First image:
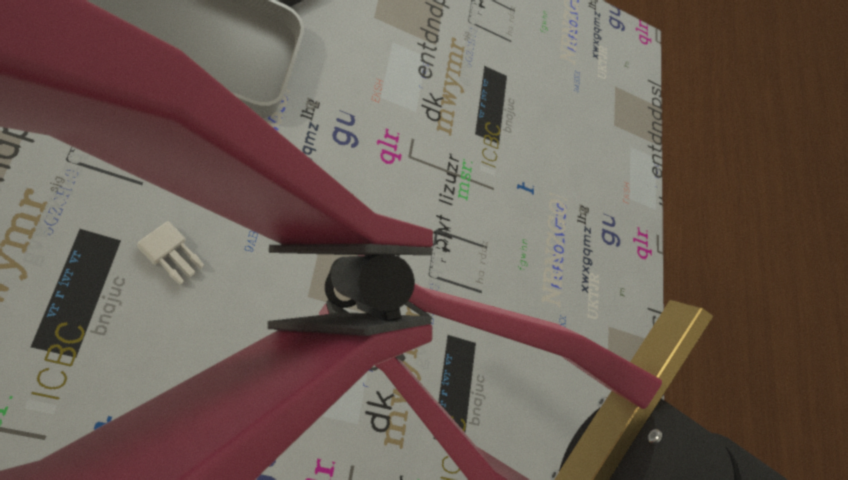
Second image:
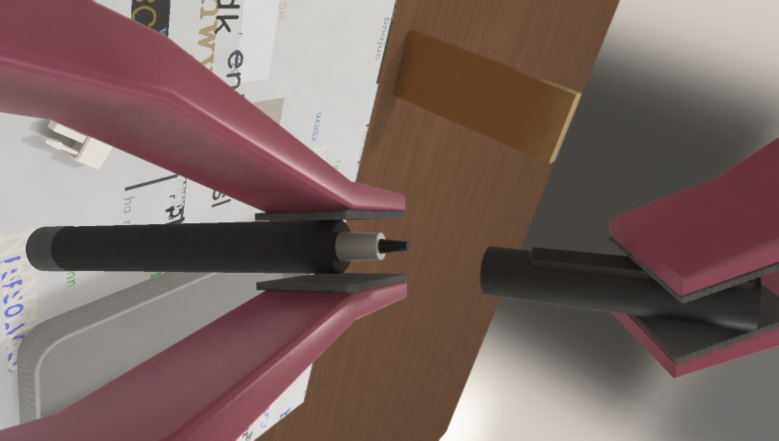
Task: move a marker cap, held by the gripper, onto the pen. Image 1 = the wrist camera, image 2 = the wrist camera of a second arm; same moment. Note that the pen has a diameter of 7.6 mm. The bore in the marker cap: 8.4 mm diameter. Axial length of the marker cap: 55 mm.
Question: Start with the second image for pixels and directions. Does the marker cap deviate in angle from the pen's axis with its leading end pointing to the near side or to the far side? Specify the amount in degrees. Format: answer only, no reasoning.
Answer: 4° to the far side
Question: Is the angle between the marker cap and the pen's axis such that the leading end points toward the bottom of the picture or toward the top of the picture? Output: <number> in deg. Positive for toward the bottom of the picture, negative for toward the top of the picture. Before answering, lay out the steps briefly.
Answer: Leading end at [487, 270]
50 mm back along its center line: [728, 298]
If it were straight, that would be at [727, 272]
The difference has a component of 25.7 px toward the bottom of the picture
At about 4.95 px/mm, that's 25.7 / 4.95 = 5.2 mm
Its tail end leans asin(5.2 / 50) = 6° that way, so its leading end points toward the top of the picture
Final answer: -6
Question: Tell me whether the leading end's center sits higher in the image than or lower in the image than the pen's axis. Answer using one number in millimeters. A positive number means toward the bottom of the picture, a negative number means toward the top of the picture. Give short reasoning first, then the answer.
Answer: Leading end at [487, 270], pen at [408, 246]
Gap along the axis ≈ 19.2 mm
Pushed straight on, it lands at [411, 269]
Its miss has a component of 23.6 px toward the bottom of the picture
Scale that way ≈ 4.05 px/mm
Offset = 23.6 / 4.05 = 5.8 mm
Final answer: 5.8
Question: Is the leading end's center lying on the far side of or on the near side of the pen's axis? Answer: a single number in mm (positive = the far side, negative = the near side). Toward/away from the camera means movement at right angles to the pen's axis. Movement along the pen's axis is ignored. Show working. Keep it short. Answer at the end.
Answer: Leading end at [487, 270], pen at [408, 246]
Gap along the axis ≈ 19.2 mm
Pushed straight on, it lands at [411, 269]
Its miss has a component of 3.2 px to the far side
Scale that way ≈ 1.39 px/mm
Offset = 3.2 / 1.39 = 2.3 mm
Final answer: 2.3
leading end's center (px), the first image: [351, 276]
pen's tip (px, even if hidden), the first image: [345, 292]
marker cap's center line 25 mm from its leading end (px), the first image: [364, 278]
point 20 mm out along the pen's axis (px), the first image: [345, 298]
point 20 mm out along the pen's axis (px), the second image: [488, 245]
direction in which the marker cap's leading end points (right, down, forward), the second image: [-0.89, -0.08, 0.44]
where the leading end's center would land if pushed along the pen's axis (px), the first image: [350, 272]
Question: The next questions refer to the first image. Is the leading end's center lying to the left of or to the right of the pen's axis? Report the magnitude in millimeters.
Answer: 1.8 mm right
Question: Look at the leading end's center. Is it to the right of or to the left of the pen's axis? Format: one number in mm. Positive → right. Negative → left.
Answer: 1.8
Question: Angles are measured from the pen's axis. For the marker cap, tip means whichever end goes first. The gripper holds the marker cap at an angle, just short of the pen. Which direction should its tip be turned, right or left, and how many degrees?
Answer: Right, 7 degrees
